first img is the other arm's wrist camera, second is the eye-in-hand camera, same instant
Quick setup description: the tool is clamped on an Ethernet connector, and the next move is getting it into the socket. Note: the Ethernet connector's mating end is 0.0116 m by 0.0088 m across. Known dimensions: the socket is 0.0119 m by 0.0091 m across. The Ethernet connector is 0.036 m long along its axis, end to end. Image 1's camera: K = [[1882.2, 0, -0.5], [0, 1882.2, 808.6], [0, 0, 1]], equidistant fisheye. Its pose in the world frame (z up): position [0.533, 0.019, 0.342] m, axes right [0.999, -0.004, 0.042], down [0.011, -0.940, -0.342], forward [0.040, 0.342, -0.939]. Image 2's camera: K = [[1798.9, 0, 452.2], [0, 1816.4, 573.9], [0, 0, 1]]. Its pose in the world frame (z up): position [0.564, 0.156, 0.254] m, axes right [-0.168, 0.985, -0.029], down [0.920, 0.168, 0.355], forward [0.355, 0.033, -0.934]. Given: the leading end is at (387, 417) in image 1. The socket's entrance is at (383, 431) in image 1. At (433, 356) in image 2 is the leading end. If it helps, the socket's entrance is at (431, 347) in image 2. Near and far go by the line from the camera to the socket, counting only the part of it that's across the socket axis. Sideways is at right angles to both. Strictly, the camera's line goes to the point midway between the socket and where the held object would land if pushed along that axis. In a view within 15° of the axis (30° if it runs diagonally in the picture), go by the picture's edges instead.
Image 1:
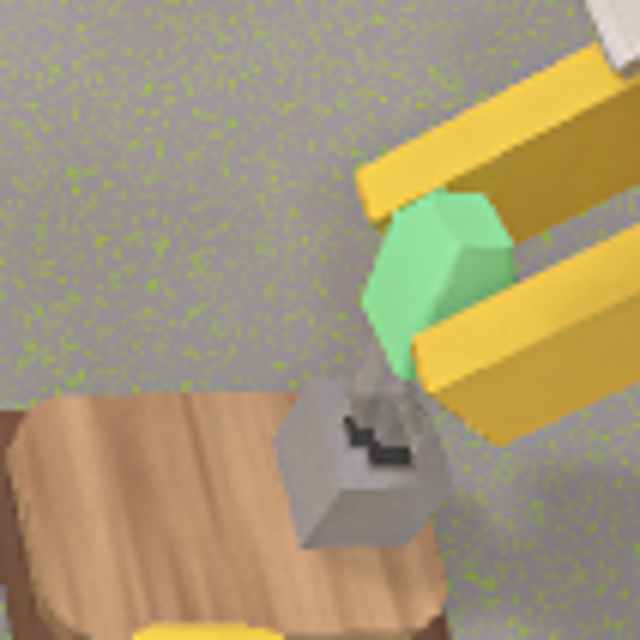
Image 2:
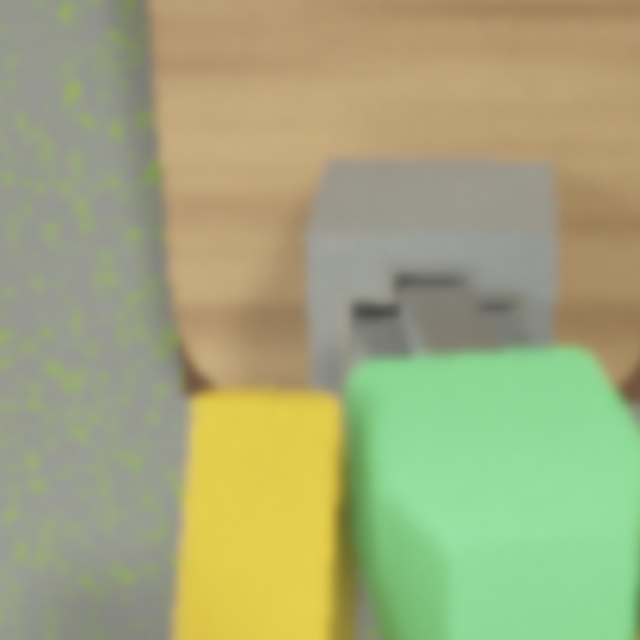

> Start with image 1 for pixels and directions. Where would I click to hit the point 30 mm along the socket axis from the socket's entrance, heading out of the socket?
(469, 308)
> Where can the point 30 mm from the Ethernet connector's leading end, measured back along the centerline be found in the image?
(455, 255)
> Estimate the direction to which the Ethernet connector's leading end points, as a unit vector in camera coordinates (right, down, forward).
[-0.15, 0.54, 0.83]
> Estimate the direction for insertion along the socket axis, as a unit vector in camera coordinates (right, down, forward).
[-0.20, 0.36, 0.91]
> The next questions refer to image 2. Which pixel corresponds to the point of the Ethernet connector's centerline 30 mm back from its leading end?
(518, 552)
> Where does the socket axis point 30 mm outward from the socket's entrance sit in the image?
(412, 547)
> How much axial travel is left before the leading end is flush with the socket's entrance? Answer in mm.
3.4 mm
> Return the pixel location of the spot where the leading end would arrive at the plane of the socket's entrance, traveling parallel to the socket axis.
(434, 338)
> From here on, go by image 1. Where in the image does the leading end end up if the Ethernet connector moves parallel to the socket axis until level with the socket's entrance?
(378, 430)
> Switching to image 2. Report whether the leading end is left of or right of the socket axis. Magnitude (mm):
Right, 0.2 mm
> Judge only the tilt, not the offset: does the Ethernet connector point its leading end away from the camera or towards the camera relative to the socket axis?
Away
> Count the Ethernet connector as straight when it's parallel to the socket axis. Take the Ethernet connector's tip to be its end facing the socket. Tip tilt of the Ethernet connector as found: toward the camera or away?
As found, the tip is tilted 2° away from the camera.
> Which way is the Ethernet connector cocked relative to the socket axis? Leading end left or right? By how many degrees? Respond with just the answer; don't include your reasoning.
Left, 12 degrees
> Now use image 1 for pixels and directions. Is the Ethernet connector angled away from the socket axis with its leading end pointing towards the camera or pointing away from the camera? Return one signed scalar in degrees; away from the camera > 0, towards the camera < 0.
-8
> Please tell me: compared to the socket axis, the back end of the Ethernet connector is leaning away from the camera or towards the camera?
Away
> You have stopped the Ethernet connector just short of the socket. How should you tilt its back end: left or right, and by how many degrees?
Right, 9°
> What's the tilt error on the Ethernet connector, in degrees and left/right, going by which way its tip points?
9° right
